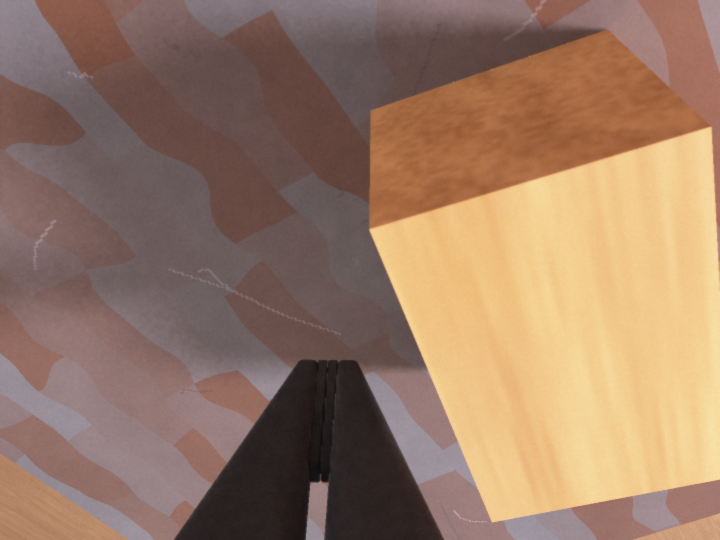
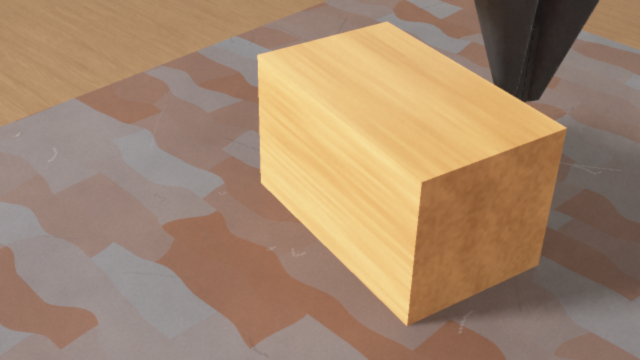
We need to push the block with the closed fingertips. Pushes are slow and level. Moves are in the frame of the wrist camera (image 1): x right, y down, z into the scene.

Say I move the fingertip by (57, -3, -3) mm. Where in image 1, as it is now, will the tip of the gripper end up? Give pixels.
(572, 359)

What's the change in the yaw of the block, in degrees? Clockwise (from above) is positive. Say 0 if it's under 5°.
-36
